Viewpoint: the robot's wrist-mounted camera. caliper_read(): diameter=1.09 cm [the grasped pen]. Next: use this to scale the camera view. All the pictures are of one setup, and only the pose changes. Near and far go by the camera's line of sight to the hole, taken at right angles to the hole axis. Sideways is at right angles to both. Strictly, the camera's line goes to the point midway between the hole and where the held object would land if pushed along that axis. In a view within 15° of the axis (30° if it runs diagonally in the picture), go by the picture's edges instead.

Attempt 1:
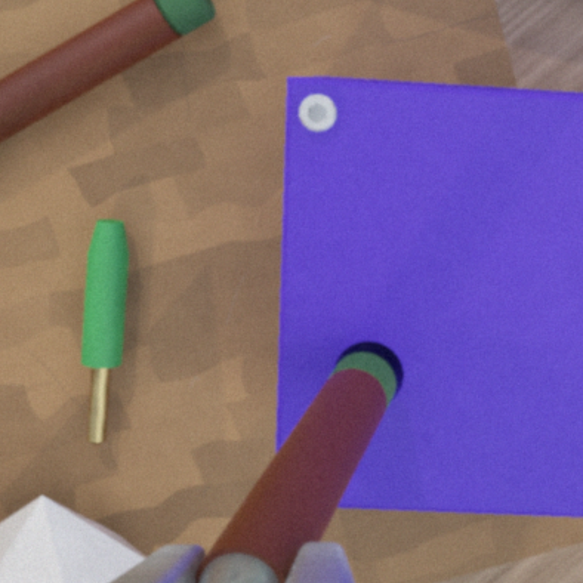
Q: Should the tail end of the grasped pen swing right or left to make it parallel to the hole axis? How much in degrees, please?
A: Right, 6.0°
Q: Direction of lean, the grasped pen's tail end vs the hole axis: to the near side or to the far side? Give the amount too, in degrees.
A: Far side, 6.7°
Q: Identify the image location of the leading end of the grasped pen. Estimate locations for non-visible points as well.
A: [365, 380]
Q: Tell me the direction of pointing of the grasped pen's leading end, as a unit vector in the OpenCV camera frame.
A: [0.08, -0.24, 0.97]

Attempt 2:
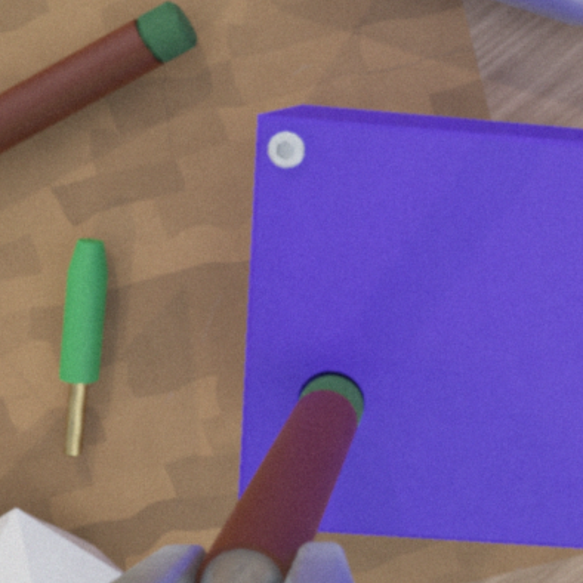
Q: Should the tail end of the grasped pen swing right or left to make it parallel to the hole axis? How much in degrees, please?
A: Right, 1.6°
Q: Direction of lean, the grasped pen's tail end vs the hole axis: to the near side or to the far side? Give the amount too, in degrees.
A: Far side, 1.0°
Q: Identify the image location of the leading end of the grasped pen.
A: [332, 405]
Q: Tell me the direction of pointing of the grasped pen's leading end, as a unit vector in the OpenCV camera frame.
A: [-0.01, -0.17, 0.99]

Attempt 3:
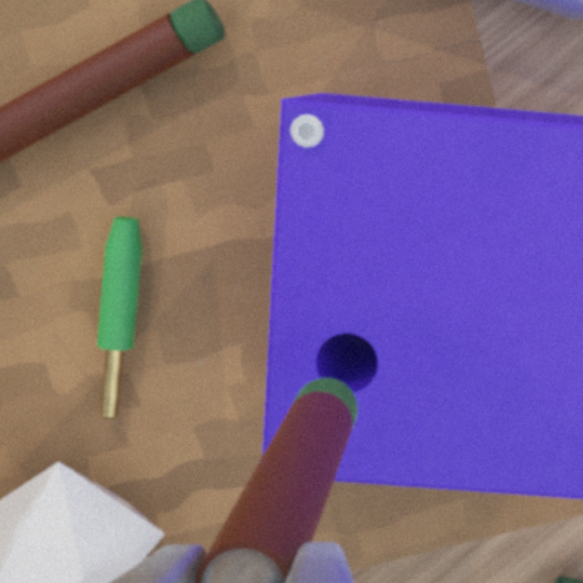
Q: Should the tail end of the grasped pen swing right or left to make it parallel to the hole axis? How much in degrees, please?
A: 0.0°
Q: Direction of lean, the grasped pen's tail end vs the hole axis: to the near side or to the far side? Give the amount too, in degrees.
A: 0.0°
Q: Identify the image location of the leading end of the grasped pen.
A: [326, 406]
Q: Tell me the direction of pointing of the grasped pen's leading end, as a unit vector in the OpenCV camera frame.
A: [-0.03, -0.16, 0.99]

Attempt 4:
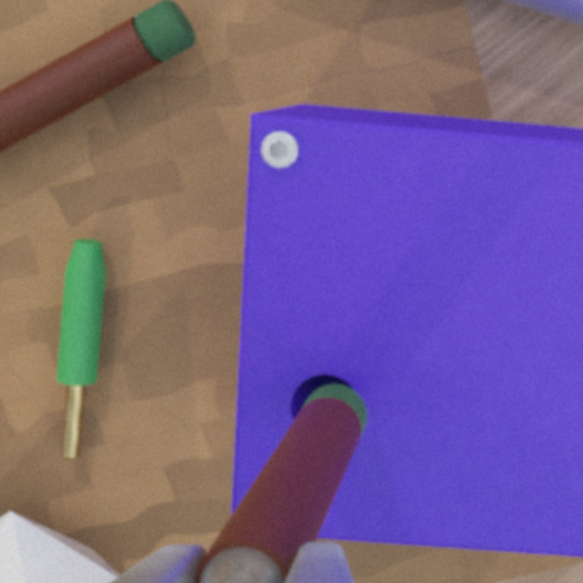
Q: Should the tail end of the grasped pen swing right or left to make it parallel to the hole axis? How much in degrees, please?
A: Right, 1.8°
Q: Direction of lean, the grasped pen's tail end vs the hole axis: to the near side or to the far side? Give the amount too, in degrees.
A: Near side, 0.4°
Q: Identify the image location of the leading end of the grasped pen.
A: [336, 413]
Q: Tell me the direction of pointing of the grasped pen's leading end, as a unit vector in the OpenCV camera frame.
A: [0.00, -0.14, 0.99]

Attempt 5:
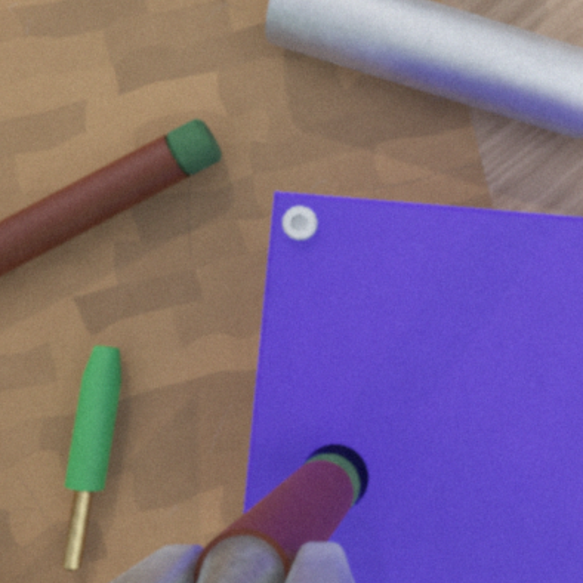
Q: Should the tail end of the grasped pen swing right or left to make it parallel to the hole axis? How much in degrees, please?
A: 0.0°
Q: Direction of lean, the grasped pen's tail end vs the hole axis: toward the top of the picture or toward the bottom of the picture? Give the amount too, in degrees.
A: Up, 0.1°
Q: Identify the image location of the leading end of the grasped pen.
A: [328, 485]
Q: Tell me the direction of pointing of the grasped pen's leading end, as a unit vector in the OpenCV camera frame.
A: [-0.03, 0.06, 1.00]

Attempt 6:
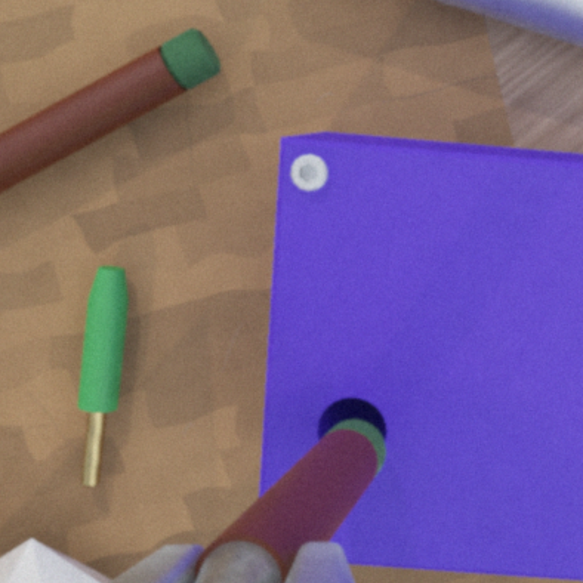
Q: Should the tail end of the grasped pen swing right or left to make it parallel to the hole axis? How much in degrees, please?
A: Right, 5.9°
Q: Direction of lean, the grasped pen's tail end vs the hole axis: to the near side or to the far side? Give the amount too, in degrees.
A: Near side, 2.9°
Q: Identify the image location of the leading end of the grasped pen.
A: [355, 449]
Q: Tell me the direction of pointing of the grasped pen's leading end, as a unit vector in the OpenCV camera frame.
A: [0.05, -0.04, 1.00]

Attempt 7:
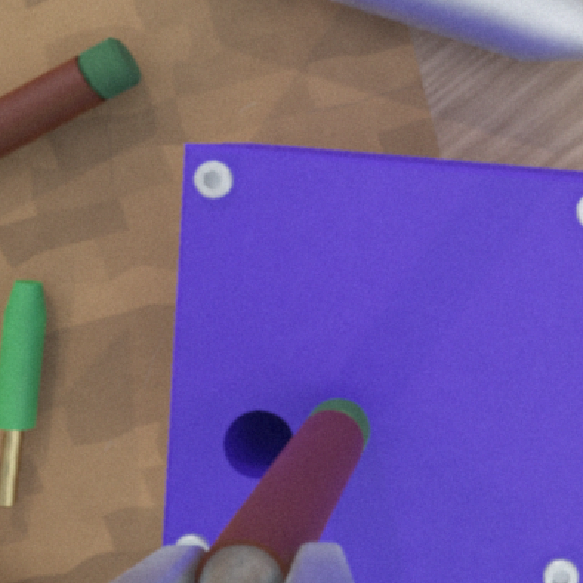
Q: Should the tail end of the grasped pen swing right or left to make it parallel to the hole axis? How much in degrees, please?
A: Right, 2.2°
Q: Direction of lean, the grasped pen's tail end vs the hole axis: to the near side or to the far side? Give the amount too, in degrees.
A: Far side, 1.5°
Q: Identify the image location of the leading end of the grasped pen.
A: [339, 427]
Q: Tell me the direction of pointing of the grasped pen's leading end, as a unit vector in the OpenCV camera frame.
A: [0.01, -0.10, 0.99]

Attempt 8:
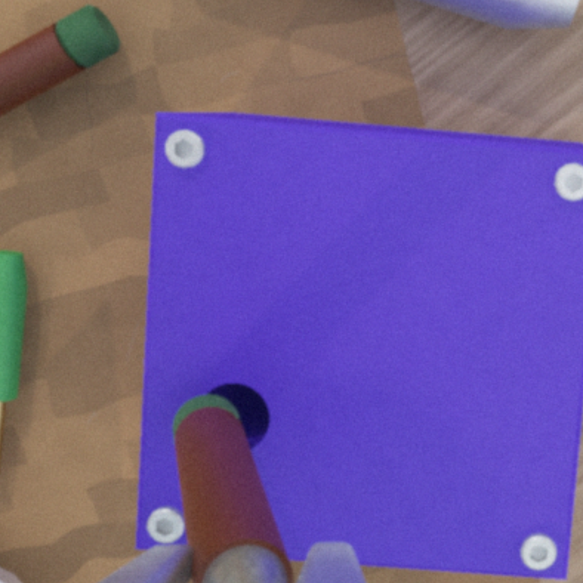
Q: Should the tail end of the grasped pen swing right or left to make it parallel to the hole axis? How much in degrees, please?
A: Left, 17.7°
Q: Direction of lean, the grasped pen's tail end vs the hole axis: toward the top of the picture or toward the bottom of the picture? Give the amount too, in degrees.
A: Down, 0.2°
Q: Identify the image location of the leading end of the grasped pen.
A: [206, 424]
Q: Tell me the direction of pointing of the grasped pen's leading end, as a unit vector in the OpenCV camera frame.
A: [-0.33, -0.12, 0.94]
